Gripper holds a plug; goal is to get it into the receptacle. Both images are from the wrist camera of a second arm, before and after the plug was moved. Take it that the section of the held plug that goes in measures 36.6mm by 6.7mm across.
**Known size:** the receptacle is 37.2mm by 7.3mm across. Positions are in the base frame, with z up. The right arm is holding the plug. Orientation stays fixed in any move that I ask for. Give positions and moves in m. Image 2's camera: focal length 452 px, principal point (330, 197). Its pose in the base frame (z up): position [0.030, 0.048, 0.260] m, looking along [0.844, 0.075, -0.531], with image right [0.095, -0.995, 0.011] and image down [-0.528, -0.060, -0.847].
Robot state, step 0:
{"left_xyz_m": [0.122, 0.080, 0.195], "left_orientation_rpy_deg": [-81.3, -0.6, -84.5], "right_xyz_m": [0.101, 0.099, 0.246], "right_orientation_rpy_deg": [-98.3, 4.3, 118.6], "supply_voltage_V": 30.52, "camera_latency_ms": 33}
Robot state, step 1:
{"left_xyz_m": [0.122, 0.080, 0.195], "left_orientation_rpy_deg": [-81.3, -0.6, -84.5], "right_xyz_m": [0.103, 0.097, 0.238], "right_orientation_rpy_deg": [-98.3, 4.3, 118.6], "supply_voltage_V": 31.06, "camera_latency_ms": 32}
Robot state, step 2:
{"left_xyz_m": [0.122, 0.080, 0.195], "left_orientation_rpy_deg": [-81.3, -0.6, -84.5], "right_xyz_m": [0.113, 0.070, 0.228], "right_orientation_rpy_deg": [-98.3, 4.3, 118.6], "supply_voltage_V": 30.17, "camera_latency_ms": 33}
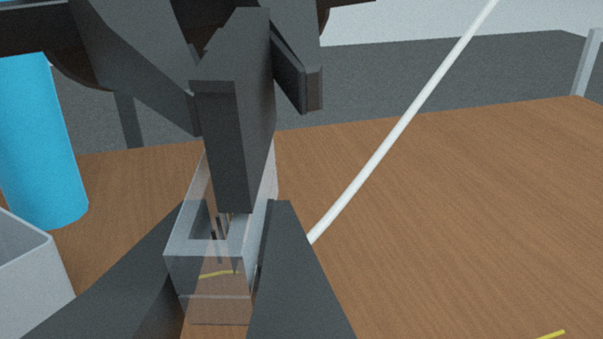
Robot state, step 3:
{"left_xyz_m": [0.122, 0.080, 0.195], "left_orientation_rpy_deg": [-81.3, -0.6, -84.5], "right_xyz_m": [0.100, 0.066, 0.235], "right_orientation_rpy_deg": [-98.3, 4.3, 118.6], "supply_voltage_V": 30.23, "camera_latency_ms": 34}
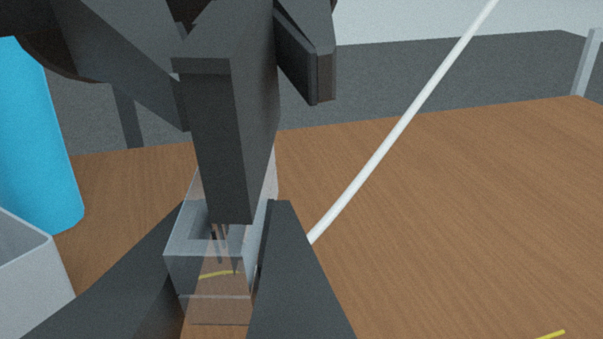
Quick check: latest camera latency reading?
34 ms
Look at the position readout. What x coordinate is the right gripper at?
0.100
